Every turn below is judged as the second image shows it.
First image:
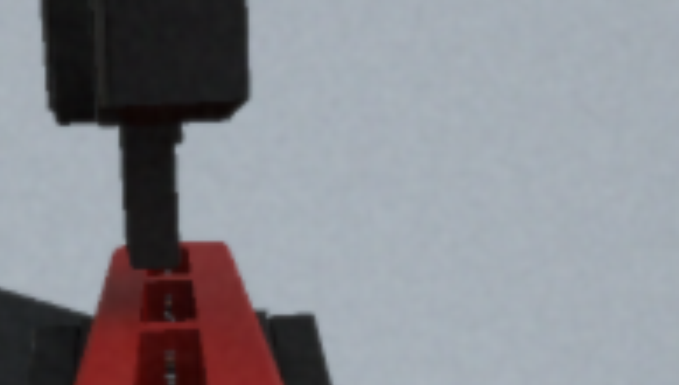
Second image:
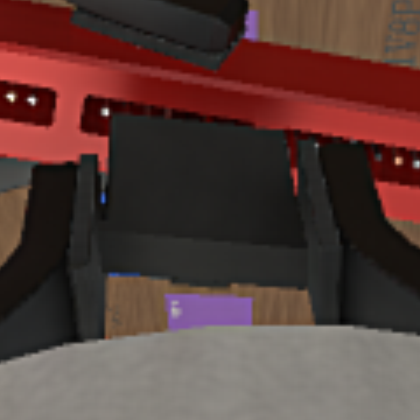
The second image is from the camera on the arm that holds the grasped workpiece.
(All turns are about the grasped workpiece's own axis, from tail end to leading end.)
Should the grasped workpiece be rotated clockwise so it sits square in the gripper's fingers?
No

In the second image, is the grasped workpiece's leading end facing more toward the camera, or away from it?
Away

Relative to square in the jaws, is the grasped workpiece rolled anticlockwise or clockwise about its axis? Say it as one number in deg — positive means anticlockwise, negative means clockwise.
-11.1
